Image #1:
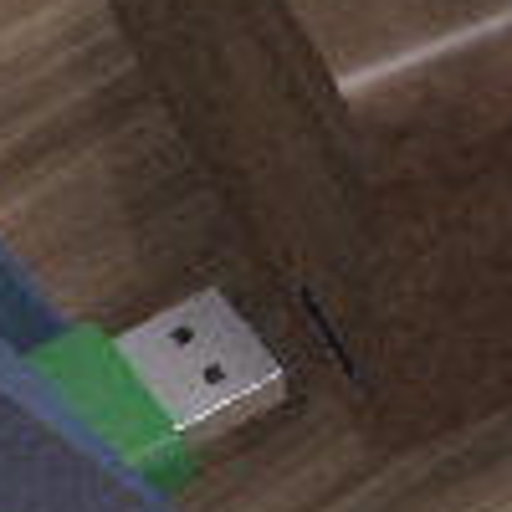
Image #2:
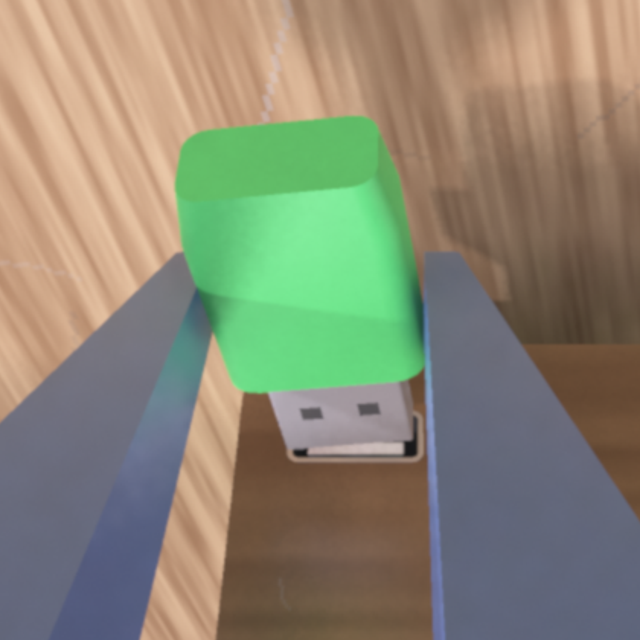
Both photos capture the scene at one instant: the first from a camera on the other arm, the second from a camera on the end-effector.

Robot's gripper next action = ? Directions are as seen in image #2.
Swing the held USB connector's back end 8° right, pivoting on its tip. Move the held USB connector 4 mm farther from the camera. Then slide it straight in.
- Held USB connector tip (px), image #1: [251, 340]
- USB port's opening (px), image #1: [328, 333]
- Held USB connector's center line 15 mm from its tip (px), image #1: [112, 416]
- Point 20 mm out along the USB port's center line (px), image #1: [134, 415]
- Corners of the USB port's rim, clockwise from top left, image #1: [297, 268], [356, 367], [358, 397], [300, 299]
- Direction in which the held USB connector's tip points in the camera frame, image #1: [0.82, -0.48, 0.31]
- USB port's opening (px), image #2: [355, 436]
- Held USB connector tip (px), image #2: [350, 425]
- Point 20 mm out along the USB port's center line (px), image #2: [351, 305]
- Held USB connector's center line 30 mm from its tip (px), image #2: [292, 212]
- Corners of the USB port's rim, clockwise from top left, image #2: [294, 415], [418, 415], [418, 457], [291, 457]
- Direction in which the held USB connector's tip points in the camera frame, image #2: [0.13, 0.73, 0.67]
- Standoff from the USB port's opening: 8 mm
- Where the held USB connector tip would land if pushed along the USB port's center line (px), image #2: [352, 472]
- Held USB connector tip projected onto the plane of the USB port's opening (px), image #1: [326, 308]
